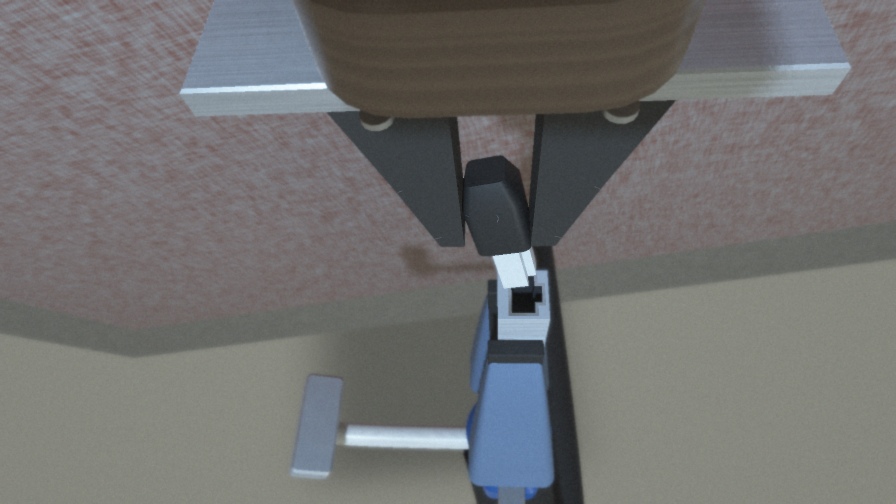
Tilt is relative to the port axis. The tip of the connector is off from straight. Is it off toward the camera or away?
toward
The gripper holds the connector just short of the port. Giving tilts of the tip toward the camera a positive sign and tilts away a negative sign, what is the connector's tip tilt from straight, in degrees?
+10.2°
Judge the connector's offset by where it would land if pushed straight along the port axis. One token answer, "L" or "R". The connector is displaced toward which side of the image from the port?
L
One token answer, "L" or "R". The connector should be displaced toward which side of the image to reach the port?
R
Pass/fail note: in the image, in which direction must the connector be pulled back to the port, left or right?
Right
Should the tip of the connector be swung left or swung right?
It should be swung left.
